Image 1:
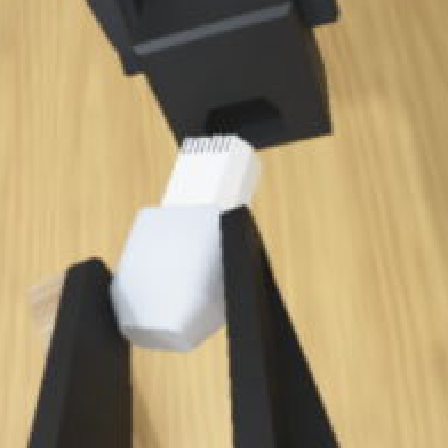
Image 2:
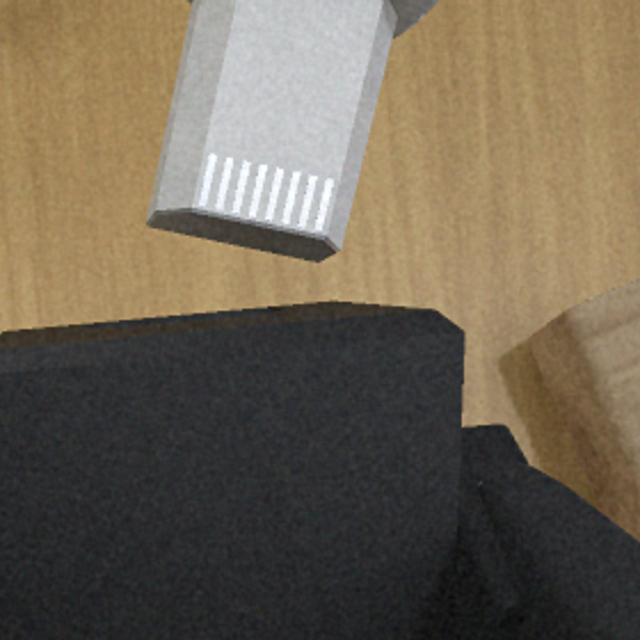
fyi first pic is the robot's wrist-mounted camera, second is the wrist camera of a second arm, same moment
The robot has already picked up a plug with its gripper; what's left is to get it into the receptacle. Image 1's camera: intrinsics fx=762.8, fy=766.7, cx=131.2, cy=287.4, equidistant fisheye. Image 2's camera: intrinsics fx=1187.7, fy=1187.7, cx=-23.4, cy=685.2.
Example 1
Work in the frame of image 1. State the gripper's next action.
Tilt the plug's tail end 12° right and 14° closer to the camera, pivoting on its tip. Roll it 3° clockwise, as seen from its tail end. Move the plug 0.41 cm right and 0.29 cm closer to the camera. Then slide it straight in.
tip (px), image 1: (218, 151)
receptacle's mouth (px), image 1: (242, 122)
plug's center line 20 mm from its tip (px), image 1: (188, 242)
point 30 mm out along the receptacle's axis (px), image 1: (238, 235)
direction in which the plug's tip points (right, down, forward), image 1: [0.31, -0.85, 0.42]
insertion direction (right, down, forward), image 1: [0.13, -0.75, 0.65]
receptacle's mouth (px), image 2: (183, 318)
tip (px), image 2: (245, 235)
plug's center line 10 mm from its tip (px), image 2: (277, 96)
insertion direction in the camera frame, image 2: [0.09, 0.94, 0.32]
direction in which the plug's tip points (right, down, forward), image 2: [-0.19, 0.96, 0.18]
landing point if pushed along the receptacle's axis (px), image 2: (246, 311)
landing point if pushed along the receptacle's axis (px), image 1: (220, 133)

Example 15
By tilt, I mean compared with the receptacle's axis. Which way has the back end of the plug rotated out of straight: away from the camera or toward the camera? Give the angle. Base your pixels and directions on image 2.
Away from the camera, 11°
